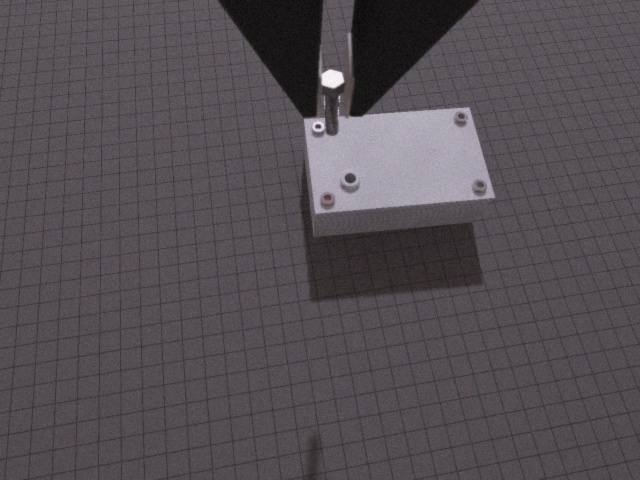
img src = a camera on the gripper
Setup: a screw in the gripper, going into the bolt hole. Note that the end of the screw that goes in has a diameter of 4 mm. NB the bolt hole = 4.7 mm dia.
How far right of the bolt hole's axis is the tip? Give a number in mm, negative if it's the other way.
-9

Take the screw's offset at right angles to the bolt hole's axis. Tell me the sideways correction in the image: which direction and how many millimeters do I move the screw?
Right, 9 mm

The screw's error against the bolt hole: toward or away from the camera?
Toward

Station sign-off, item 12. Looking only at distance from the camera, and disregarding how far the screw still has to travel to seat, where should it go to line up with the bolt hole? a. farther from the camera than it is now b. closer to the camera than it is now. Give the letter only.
a

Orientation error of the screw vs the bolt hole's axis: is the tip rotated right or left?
right

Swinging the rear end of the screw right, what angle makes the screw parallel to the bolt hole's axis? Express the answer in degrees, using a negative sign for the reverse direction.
4

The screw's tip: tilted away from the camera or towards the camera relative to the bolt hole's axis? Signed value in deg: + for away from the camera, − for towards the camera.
-4

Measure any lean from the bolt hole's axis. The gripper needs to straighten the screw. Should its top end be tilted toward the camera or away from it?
toward
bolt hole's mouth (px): (350, 178)
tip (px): (331, 131)
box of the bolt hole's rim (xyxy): [344, 173, 356, 183]
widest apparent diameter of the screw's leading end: 13 px
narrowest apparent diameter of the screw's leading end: 11 px
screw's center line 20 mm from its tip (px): (331, 78)
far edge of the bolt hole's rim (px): (351, 173)
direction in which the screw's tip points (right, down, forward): [0.03, 0.44, 0.90]
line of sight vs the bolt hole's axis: 30°
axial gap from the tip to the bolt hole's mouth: 44 mm
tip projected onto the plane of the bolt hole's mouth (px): (324, 197)
